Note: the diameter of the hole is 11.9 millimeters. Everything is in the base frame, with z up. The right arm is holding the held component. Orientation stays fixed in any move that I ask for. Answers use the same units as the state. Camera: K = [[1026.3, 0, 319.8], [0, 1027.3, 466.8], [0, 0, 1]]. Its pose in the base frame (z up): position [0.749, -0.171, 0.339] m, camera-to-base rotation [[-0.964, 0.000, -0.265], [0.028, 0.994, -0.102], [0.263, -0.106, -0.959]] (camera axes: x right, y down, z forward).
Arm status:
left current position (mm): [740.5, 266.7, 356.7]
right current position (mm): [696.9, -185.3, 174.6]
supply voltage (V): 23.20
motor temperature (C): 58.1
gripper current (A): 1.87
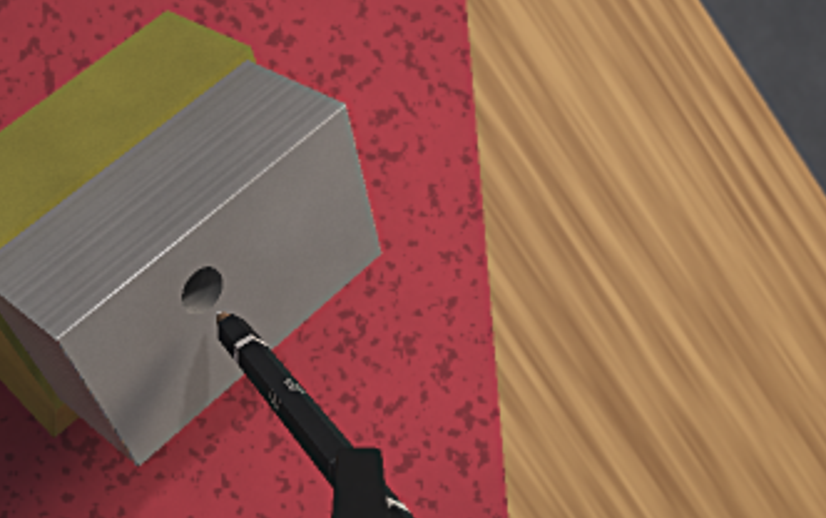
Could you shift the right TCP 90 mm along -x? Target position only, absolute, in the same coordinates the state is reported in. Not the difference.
[606.9, -185.3, 174.6]
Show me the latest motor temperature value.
58.1 C
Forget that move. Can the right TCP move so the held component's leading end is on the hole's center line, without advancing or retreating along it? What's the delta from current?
[0.1, -2.1, 2.0]
